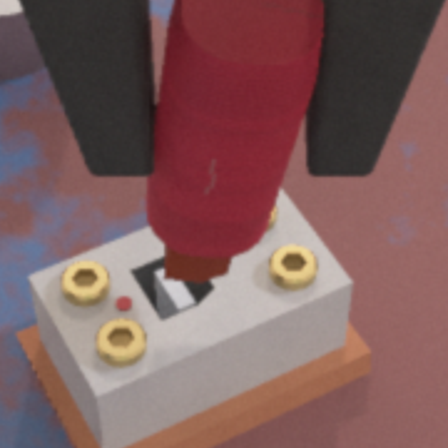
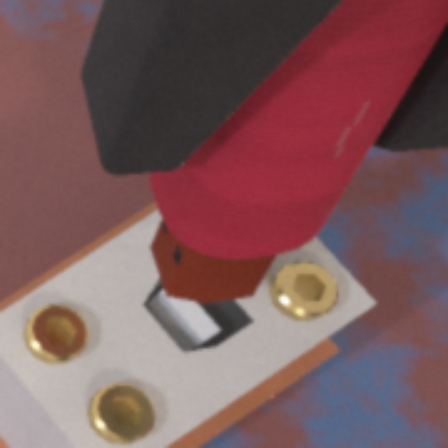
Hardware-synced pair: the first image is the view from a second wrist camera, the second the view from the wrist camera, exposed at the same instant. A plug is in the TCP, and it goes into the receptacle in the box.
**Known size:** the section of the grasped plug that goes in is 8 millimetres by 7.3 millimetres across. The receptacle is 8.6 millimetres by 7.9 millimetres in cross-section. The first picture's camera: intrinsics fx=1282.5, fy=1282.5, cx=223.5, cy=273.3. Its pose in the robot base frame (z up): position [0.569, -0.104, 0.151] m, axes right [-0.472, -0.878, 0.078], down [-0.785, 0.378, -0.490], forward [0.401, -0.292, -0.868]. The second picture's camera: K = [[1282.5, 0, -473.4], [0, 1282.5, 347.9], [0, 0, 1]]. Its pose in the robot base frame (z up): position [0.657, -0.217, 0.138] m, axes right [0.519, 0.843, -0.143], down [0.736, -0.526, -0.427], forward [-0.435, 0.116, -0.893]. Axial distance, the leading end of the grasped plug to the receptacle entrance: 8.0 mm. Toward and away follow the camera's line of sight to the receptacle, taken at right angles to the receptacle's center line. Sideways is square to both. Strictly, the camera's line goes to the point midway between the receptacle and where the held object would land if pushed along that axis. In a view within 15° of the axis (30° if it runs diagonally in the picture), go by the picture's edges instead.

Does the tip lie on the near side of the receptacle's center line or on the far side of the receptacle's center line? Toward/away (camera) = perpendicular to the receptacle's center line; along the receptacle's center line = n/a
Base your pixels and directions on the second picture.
Near side
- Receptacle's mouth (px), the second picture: [193, 308]
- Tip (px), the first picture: [196, 251]
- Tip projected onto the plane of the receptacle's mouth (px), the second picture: [162, 296]
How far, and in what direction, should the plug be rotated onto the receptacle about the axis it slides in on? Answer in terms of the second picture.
29 degrees counterclockwise
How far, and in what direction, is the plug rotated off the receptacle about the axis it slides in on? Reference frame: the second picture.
29 degrees clockwise
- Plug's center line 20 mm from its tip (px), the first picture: [216, 163]
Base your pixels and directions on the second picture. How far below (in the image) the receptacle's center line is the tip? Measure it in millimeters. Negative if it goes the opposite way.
-2.7
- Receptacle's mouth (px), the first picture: [174, 283]
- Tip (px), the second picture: [197, 267]
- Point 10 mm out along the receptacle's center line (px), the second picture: [241, 272]
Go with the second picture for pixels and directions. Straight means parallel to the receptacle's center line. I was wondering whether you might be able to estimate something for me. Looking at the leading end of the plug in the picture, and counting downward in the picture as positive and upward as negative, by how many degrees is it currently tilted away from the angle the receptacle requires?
+14°
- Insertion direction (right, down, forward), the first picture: [0.00, 0.61, 0.79]
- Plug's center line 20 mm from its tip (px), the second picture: [261, 136]
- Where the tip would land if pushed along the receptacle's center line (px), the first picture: [197, 293]
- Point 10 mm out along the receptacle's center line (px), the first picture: [171, 230]
